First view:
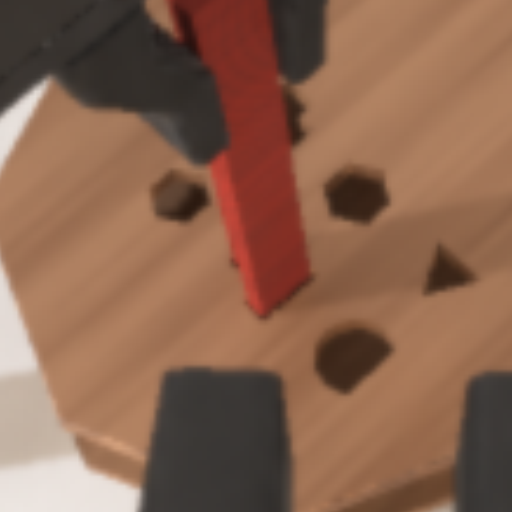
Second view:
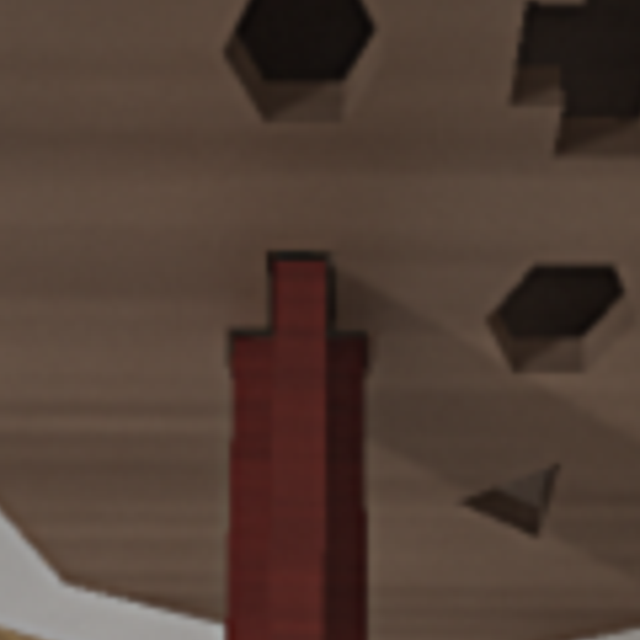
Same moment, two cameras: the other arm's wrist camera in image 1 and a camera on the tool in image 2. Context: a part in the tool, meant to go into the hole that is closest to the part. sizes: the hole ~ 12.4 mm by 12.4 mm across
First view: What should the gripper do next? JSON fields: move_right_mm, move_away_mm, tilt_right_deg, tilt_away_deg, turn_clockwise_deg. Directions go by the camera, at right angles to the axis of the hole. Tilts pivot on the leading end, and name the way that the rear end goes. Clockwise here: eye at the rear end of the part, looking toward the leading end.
{"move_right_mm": 0.2, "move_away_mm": 0.0, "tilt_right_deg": 0, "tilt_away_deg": 0, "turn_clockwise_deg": 0}
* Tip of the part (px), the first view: (264, 274)
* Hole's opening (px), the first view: (265, 274)
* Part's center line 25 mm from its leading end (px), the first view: (249, 206)
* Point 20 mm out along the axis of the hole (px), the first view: (253, 220)
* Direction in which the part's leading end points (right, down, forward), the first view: [0.04, 0.33, 0.95]
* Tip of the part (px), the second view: (299, 319)
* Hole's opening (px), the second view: (301, 318)
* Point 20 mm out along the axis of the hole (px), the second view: (300, 501)
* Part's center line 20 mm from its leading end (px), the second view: (297, 503)
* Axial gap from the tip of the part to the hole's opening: 0 mm
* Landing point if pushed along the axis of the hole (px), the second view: (299, 317)
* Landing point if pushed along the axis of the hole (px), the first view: (264, 275)
